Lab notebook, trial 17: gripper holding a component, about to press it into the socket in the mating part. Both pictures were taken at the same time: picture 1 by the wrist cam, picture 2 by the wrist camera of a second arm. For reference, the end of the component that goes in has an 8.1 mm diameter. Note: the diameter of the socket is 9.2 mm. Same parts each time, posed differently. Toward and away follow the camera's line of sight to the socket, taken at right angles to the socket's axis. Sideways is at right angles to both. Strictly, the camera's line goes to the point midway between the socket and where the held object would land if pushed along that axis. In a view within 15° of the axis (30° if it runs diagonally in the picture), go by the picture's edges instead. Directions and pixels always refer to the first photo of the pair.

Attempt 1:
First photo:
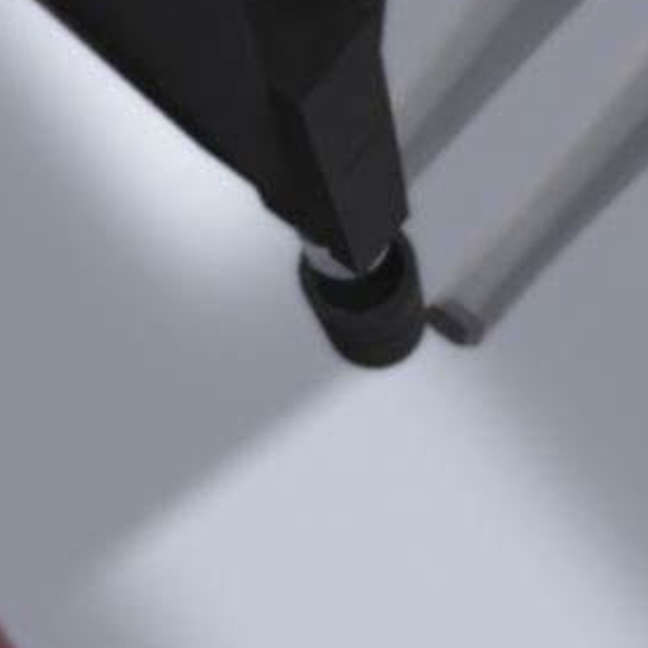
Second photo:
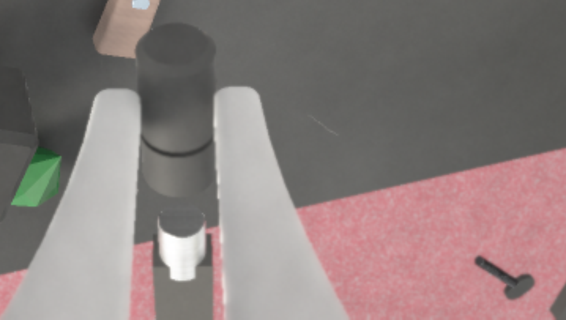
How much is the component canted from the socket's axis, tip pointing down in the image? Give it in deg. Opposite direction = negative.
0

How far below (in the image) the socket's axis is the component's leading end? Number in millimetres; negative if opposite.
0.0
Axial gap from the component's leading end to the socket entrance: 12.6 mm

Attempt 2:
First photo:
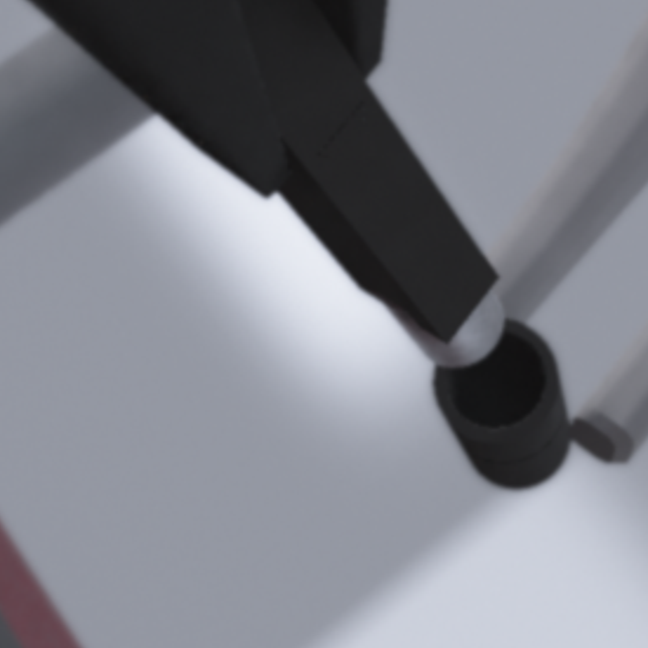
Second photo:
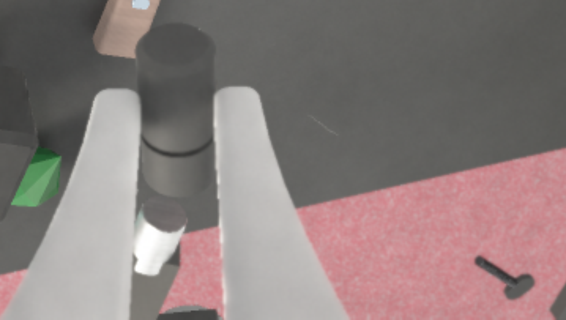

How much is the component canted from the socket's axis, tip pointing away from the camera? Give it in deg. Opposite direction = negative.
-16

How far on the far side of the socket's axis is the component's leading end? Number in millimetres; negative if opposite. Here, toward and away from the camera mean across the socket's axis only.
2.7
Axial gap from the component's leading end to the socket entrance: 10.5 mm

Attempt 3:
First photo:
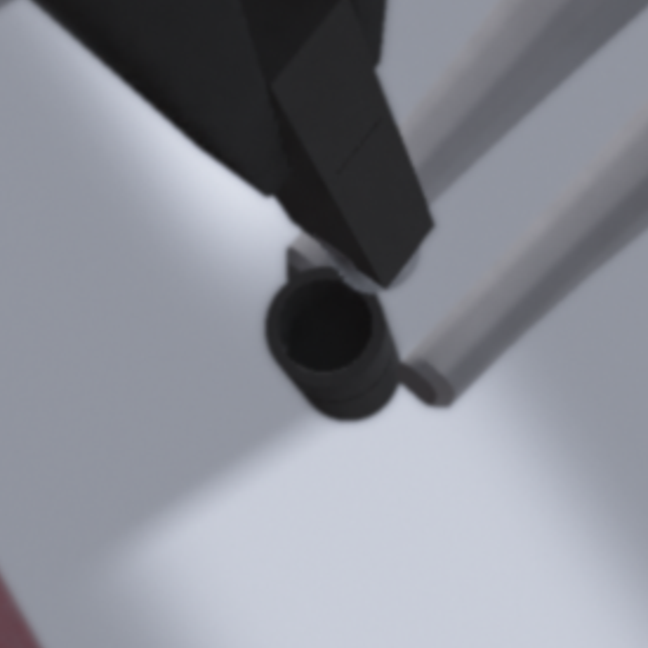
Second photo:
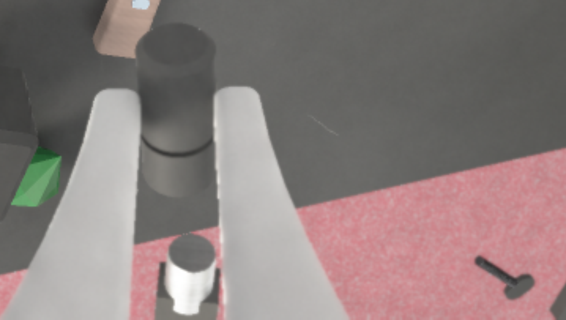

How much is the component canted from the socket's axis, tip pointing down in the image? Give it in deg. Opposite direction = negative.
2

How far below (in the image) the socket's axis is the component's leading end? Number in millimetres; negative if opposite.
-4.3
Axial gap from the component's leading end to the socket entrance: 12.0 mm

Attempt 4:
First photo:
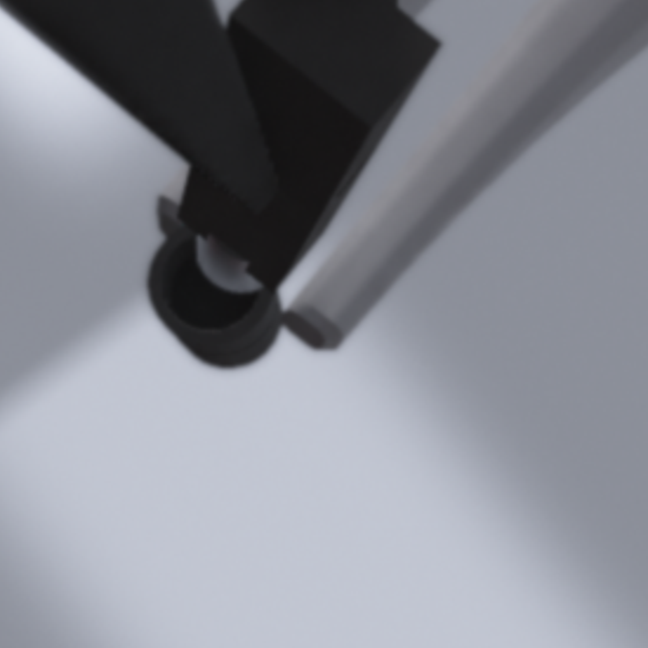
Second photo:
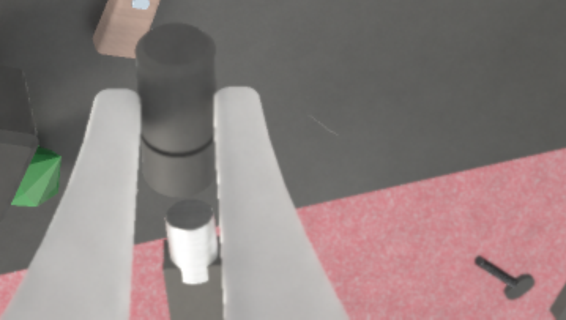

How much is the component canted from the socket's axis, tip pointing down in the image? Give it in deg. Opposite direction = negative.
5

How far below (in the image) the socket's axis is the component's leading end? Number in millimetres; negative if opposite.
-1.9
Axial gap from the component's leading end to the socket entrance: 7.1 mm

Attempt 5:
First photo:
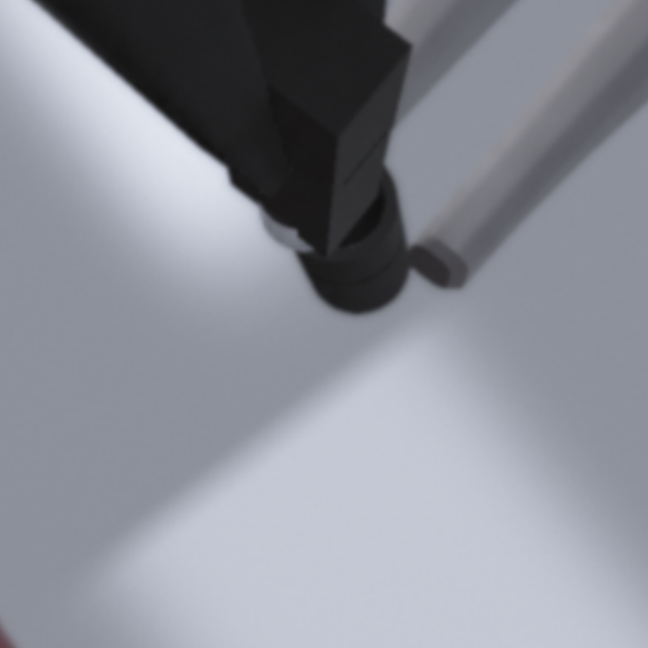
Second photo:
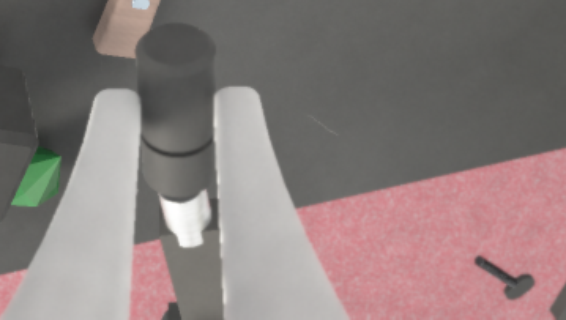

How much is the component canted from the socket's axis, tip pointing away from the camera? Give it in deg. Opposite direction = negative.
7

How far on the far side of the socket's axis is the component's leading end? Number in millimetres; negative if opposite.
-2.0
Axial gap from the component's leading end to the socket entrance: 8.5 mm

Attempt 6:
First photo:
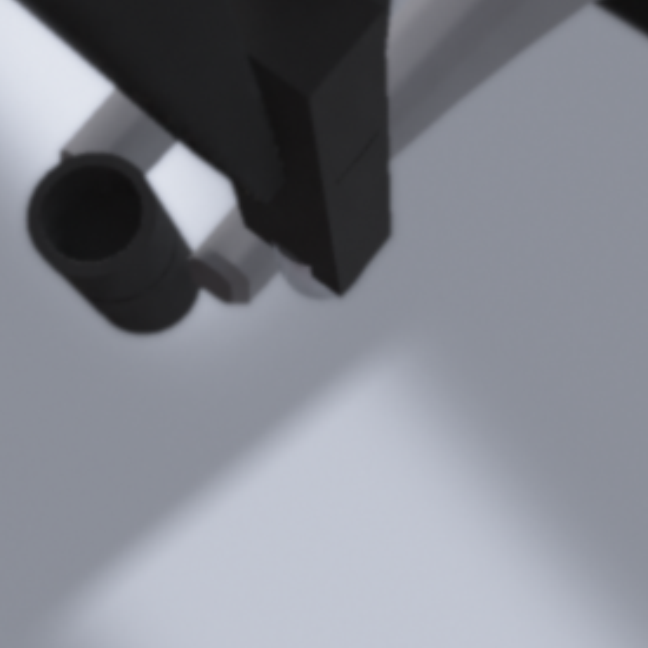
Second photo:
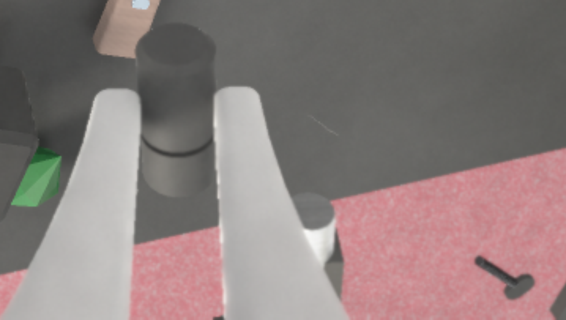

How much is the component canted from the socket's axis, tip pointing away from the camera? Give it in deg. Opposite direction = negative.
-1

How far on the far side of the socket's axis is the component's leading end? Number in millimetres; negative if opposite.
-14.8
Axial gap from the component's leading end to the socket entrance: 0.7 mm
